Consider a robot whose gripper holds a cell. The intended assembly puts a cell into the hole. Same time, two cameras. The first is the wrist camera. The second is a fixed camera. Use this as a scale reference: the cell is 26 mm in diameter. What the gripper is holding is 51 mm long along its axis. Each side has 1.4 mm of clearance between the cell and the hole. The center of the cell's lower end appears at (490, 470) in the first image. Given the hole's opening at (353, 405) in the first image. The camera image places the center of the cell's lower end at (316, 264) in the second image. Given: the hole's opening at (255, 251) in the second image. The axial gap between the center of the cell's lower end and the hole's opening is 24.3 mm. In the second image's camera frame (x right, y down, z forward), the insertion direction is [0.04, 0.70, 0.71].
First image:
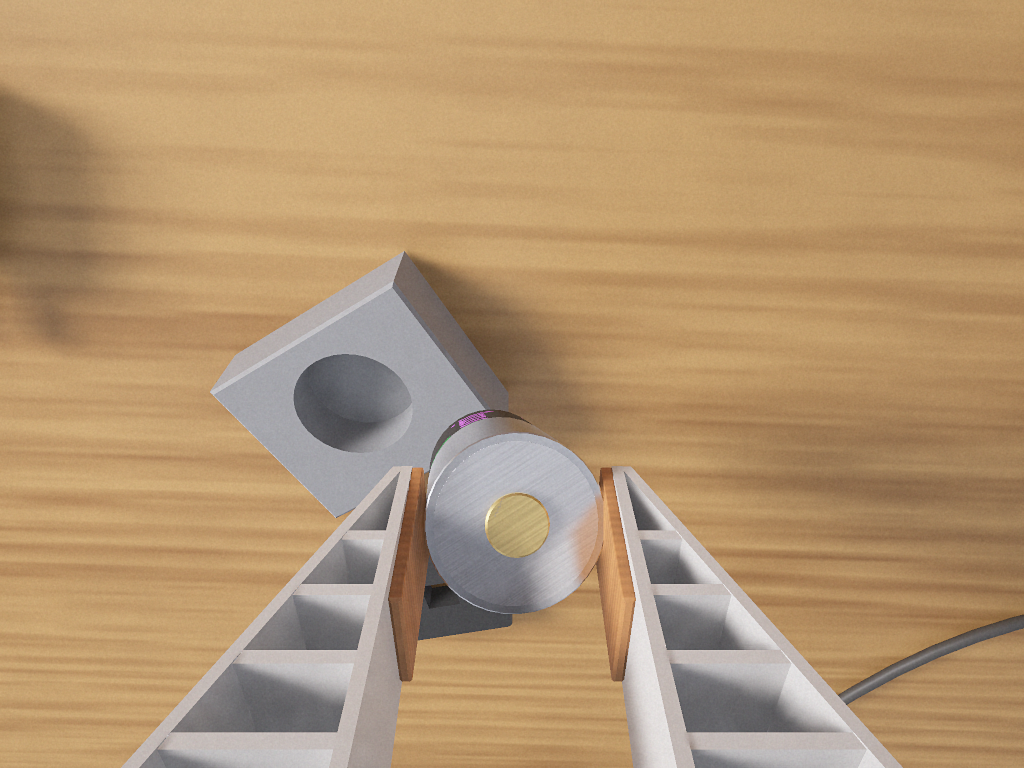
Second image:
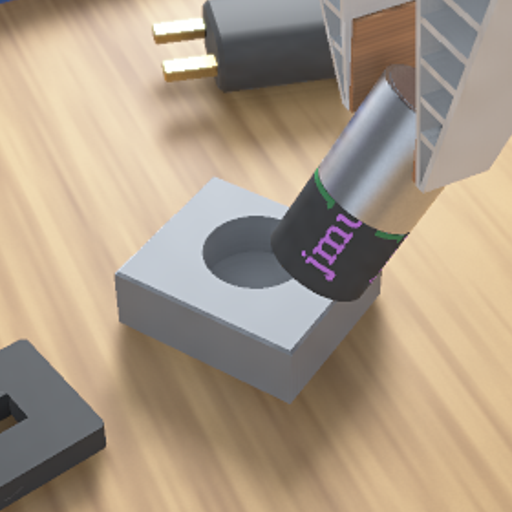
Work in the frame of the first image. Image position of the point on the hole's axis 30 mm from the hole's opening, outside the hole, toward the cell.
(324, 486)

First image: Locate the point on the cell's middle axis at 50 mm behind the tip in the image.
(516, 523)

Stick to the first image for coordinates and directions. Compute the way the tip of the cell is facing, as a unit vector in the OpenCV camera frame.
[-0.10, -0.03, 0.99]

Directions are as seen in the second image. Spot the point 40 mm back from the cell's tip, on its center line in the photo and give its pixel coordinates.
(410, 135)

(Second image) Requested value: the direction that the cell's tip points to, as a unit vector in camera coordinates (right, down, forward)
[-0.47, 0.70, 0.55]

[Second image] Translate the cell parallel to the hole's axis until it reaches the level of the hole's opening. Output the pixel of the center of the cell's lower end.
(313, 334)

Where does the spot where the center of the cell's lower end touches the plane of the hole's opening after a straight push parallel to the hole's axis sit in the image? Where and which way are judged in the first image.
(493, 407)

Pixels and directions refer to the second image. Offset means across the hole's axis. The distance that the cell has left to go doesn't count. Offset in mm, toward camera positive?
30 mm

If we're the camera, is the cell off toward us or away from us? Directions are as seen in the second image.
toward us

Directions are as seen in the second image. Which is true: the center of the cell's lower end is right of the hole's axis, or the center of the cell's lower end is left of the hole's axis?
right

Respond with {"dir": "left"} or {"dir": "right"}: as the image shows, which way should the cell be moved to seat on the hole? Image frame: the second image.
{"dir": "left"}

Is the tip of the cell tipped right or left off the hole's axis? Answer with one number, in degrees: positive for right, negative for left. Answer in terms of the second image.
-30

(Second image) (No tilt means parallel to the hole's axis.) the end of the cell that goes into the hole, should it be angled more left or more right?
right

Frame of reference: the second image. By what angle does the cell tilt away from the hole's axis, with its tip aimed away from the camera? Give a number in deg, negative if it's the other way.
-9
